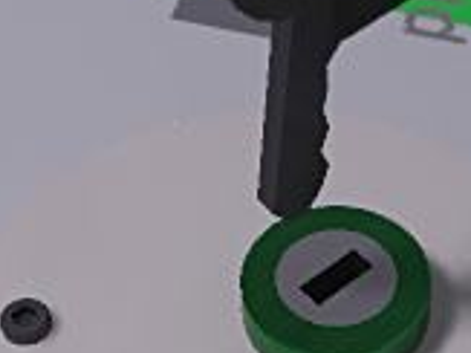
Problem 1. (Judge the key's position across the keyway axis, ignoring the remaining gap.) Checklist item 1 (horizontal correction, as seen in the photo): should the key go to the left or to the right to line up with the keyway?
Right

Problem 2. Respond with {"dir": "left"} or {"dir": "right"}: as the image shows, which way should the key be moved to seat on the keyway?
{"dir": "right"}

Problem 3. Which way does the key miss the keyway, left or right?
left

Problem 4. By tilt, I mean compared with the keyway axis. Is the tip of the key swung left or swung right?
It's swung left.

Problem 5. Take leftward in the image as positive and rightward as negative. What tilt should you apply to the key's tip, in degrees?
-6°
